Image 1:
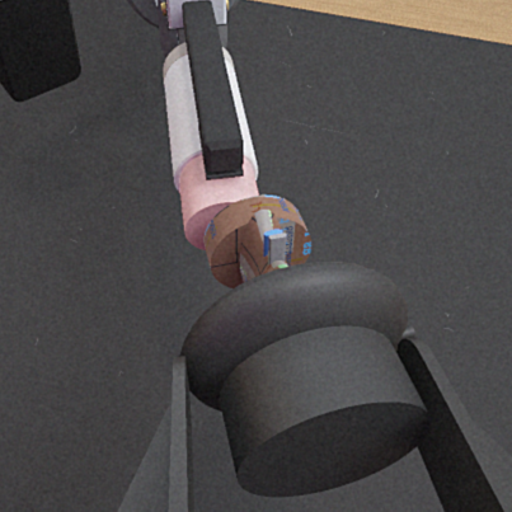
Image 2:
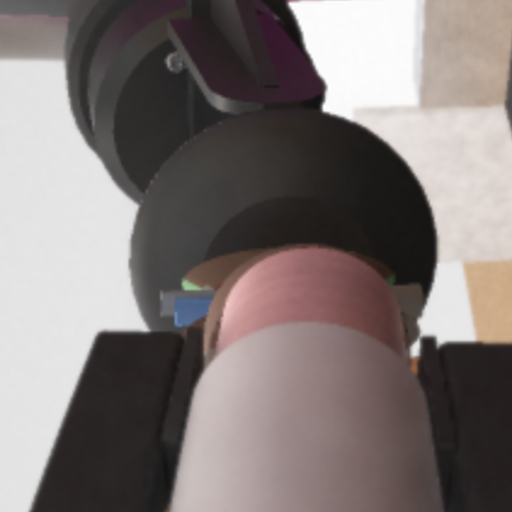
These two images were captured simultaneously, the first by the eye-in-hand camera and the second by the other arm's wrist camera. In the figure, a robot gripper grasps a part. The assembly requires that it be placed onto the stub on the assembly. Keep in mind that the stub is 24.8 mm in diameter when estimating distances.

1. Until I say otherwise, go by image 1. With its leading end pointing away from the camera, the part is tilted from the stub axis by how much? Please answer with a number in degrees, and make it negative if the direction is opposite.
6.8

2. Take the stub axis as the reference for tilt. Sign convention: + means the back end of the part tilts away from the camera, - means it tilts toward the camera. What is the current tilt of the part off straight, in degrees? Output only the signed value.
-6.8

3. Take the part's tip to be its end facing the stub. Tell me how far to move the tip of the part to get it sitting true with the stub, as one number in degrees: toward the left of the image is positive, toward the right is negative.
-6.0°

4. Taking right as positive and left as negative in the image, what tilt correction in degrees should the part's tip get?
6.0°

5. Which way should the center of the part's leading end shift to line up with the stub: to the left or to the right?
left

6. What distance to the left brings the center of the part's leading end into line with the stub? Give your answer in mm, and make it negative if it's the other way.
8

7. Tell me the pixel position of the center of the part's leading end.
(252, 232)

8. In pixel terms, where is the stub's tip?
(224, 228)

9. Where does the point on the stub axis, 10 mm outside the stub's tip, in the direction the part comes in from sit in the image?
(229, 254)

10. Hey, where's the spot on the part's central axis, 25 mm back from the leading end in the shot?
(276, 297)

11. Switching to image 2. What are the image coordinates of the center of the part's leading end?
(309, 366)

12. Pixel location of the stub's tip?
(312, 329)

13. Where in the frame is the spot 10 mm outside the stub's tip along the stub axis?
(313, 293)

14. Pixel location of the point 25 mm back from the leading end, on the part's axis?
(293, 296)

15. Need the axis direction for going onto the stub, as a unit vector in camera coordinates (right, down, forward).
[0.08, 0.51, -0.85]

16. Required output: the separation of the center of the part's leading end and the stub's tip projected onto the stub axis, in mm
3

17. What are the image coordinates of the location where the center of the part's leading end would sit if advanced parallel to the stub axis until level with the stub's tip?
(309, 378)

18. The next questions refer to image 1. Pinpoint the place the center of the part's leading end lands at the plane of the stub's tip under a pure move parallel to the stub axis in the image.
(251, 225)
